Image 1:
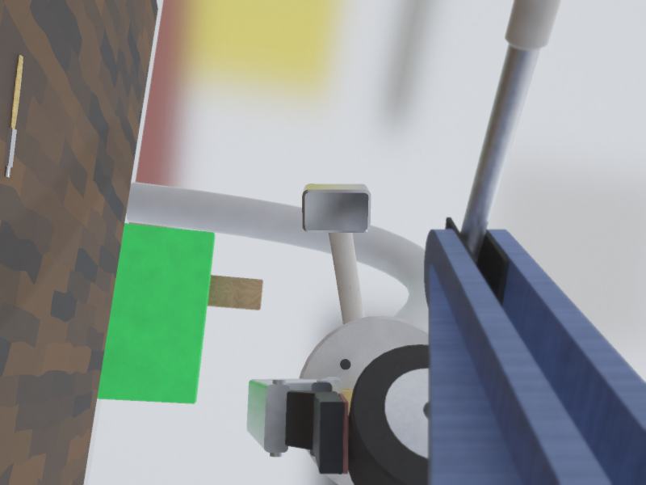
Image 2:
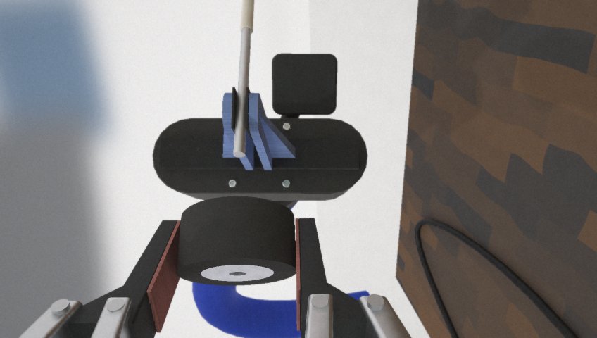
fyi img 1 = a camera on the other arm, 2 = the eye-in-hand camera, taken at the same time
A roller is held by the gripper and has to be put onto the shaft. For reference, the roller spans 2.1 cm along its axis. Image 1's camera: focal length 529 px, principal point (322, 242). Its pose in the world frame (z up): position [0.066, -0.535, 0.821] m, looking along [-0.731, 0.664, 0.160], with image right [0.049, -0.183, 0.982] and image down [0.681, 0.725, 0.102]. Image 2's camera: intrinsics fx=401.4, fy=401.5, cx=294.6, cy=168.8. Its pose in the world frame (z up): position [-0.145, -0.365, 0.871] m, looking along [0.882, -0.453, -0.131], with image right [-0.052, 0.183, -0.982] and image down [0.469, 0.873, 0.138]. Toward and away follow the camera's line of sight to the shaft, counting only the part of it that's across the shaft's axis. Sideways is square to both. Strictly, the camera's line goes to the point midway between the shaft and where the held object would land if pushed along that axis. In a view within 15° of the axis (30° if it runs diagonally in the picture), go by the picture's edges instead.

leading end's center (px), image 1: (435, 411)
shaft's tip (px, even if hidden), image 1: (446, 328)
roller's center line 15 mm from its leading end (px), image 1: (425, 441)
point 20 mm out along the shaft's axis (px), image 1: (432, 376)
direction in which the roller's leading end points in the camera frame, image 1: [0.04, -0.74, -0.67]
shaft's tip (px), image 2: (239, 154)
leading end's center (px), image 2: (238, 217)
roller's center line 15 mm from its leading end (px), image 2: (238, 256)
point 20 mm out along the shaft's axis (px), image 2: (236, 201)
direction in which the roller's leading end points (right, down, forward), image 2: [-0.04, -0.89, 0.45]
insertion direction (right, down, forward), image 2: [-0.01, -0.88, 0.47]
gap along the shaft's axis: 22.9 mm
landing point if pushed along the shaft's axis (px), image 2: (241, 164)
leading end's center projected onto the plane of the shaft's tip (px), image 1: (452, 357)

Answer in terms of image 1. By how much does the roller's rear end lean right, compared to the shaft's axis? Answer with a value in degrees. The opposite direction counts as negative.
-1

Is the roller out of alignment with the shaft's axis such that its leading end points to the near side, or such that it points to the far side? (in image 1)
far side

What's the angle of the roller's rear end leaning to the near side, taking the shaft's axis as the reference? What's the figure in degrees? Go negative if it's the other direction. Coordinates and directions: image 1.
2

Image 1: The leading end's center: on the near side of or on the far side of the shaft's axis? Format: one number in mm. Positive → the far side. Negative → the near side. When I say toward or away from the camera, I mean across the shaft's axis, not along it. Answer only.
-7.6

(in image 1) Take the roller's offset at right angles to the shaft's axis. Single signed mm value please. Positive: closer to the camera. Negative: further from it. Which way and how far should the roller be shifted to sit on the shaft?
-7.6

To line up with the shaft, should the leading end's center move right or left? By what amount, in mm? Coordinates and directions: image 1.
left, 3.0 mm

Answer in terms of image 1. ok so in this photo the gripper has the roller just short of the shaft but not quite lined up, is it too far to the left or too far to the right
too far to the right
